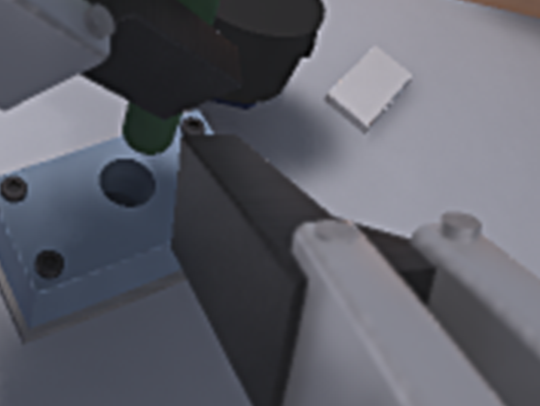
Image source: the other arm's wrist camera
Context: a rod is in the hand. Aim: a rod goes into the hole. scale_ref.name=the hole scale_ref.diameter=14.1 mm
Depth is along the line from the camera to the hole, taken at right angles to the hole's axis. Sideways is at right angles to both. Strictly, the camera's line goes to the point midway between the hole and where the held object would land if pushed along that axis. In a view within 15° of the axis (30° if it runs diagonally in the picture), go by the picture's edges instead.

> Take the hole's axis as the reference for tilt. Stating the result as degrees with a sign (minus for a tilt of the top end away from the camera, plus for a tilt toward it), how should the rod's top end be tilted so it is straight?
-7°

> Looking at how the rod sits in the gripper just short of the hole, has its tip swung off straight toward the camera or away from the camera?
Its tip has swung 7° away from the camera.

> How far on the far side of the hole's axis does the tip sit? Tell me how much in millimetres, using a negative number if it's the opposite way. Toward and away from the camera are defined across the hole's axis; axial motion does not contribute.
6.8

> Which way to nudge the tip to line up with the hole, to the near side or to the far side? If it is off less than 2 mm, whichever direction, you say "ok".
near side

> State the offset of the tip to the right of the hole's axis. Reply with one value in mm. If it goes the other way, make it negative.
0.9
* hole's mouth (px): [127, 182]
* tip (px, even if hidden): [147, 134]
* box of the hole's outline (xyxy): [99, 158, 155, 207]
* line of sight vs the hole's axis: 34 degrees
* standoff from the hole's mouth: 12.0 mm
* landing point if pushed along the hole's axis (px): [138, 161]
